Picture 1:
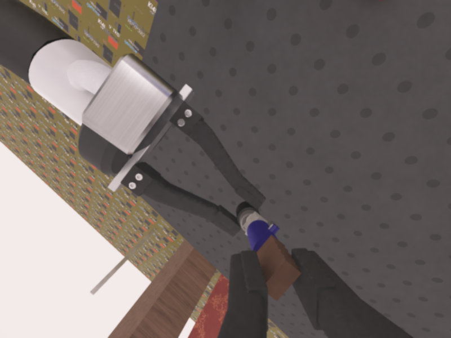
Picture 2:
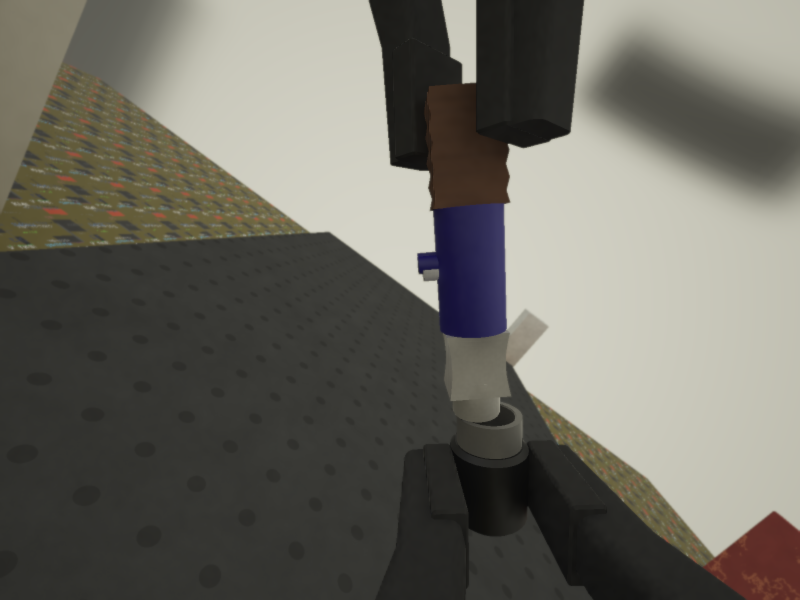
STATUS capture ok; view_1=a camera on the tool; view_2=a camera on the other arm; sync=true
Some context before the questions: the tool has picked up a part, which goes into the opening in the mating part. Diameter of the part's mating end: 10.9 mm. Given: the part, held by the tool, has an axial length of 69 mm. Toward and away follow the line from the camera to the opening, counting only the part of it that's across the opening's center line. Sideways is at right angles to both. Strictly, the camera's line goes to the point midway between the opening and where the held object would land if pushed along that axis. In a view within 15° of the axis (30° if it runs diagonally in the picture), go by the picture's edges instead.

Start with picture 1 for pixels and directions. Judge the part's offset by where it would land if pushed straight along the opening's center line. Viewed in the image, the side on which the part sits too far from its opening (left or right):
Right

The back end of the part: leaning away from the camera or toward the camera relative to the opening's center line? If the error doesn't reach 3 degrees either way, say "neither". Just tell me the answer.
toward

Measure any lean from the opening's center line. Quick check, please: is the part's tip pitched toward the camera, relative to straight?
No
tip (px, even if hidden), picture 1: [253, 220]
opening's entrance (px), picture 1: [250, 223]
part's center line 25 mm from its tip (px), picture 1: [260, 234]
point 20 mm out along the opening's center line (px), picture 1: [255, 236]
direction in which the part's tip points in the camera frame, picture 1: [0.00, -0.06, 1.00]
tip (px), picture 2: [476, 410]
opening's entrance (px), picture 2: [488, 413]
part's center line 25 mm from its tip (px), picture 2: [471, 307]
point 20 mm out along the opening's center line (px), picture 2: [489, 329]
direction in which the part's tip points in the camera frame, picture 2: [0.08, 0.98, 0.20]
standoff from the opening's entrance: 1 mm
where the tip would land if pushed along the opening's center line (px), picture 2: [476, 412]
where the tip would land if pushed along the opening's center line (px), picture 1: [253, 220]

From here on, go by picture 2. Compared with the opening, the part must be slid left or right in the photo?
Right
